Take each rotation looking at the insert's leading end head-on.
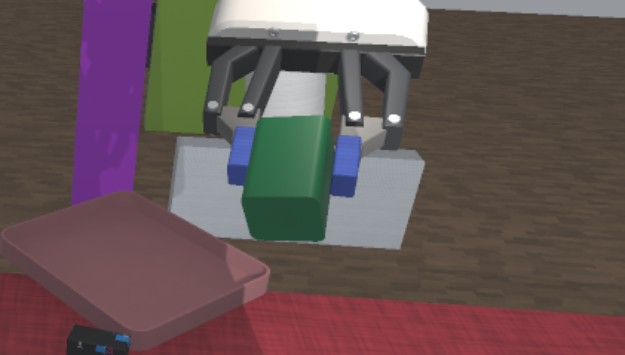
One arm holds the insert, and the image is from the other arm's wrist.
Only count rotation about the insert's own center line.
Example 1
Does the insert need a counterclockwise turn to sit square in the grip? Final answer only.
No
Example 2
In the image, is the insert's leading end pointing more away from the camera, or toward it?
Toward
